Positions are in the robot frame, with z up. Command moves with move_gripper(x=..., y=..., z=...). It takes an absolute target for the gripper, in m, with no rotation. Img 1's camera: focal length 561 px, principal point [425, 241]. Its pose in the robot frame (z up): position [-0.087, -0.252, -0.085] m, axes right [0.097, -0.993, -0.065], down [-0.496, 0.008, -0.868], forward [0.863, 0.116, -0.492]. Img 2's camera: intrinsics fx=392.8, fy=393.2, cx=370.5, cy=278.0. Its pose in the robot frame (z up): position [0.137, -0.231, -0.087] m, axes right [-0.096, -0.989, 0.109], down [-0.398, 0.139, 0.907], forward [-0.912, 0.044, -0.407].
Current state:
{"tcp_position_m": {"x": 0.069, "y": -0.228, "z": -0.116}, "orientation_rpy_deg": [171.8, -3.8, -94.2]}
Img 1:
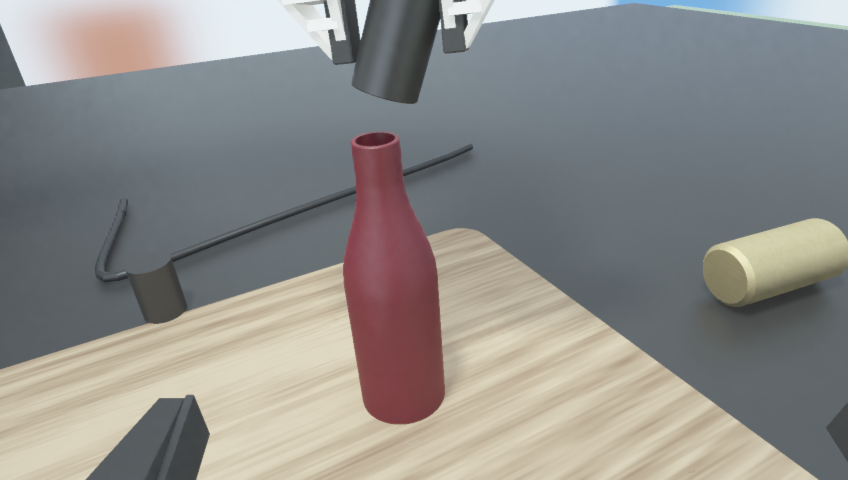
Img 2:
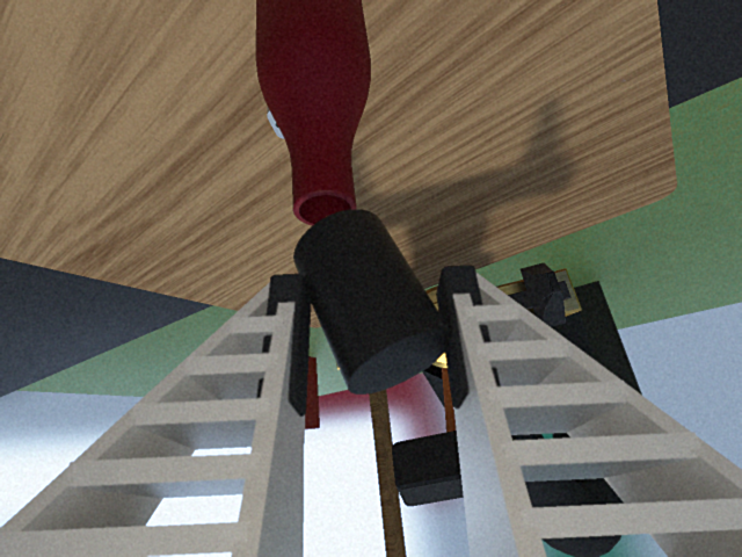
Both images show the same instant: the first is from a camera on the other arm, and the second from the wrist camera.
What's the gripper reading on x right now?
0.069
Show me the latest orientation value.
[171.8, -3.8, -94.2]
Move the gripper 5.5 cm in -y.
move_gripper(x=0.069, y=-0.283, z=-0.116)
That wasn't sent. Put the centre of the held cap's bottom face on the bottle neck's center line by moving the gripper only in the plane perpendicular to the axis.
move_gripper(x=0.064, y=-0.225, z=-0.116)
